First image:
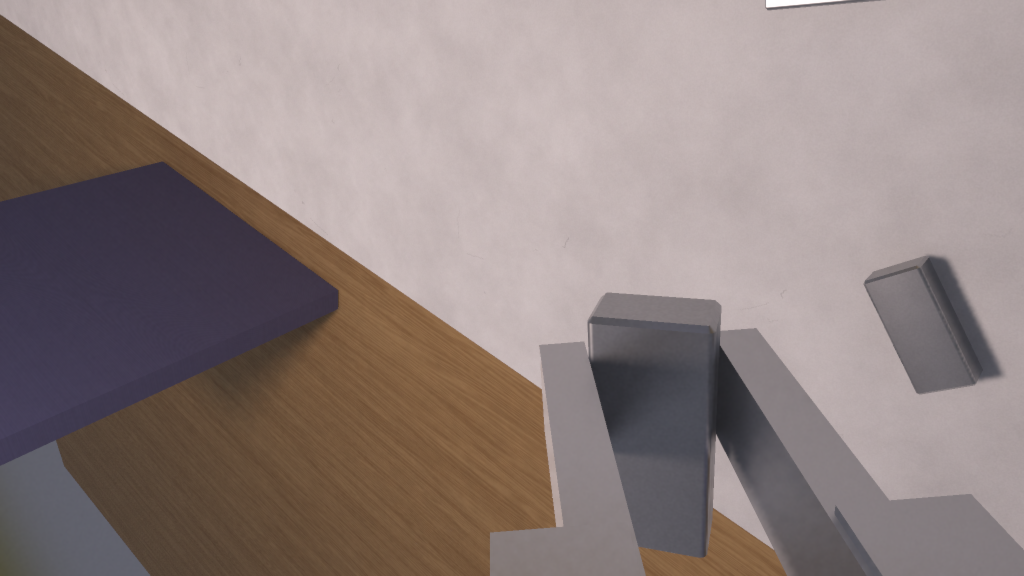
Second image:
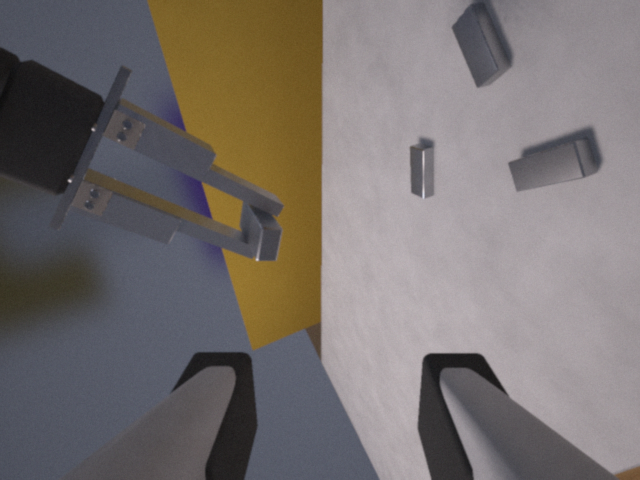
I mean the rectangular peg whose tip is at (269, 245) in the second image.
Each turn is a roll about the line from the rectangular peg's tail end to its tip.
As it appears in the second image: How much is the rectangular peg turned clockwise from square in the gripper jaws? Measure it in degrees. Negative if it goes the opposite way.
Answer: -21.2
